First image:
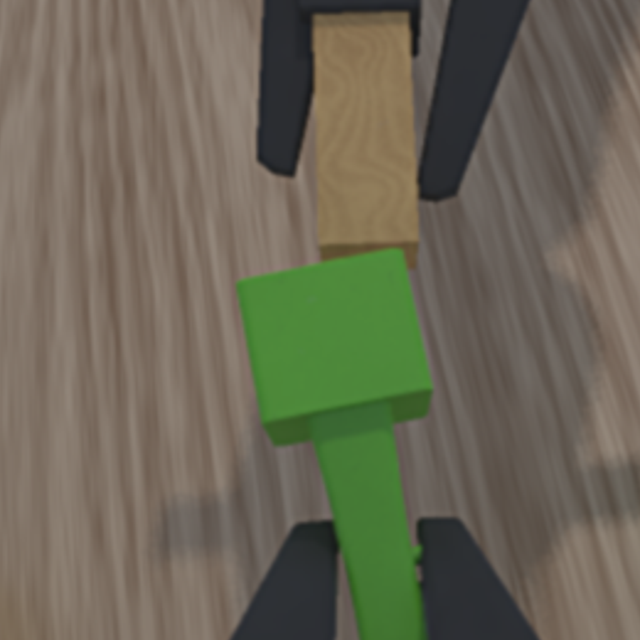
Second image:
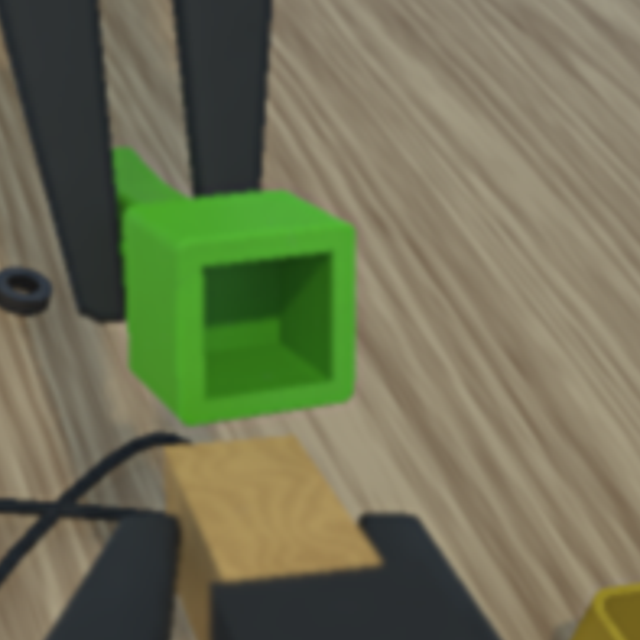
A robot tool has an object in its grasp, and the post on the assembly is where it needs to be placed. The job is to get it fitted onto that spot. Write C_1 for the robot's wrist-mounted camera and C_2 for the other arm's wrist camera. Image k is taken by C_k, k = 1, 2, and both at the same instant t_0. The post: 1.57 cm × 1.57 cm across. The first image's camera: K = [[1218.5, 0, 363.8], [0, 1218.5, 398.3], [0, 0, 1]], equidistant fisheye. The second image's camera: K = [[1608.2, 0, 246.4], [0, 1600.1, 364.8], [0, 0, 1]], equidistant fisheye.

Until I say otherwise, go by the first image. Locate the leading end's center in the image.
(322, 286)
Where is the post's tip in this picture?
(369, 257)
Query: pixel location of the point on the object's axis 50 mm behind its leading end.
(392, 627)
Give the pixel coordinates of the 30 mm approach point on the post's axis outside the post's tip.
(375, 441)
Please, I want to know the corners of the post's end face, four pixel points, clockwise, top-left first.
(318, 244), (419, 241), (416, 269), (322, 272)
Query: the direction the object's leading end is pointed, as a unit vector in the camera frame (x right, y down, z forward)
[-0.20, -0.96, 0.19]
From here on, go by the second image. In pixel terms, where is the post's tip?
(230, 502)
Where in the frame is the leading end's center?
(269, 325)
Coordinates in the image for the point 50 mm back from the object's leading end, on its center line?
(140, 231)
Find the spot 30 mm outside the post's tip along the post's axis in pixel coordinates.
(186, 416)
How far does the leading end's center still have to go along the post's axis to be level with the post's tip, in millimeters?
10 mm
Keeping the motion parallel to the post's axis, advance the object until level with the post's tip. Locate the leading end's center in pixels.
(287, 349)
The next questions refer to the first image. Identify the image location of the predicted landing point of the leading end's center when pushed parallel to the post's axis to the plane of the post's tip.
(320, 222)
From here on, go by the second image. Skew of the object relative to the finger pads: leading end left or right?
Right
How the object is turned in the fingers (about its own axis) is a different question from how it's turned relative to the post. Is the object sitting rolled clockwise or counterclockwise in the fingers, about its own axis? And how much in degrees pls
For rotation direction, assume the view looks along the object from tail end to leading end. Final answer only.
0°
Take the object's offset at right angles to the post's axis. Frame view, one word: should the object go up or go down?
down
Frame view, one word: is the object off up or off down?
up
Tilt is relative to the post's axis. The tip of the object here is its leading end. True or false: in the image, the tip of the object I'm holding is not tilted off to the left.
True
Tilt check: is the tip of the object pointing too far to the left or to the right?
right
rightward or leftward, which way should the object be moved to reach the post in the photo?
leftward
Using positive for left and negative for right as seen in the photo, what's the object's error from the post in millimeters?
-7 mm
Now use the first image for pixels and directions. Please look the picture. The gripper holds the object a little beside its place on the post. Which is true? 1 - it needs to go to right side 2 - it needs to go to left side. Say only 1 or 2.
1
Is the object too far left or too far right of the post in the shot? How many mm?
Left, 7 mm
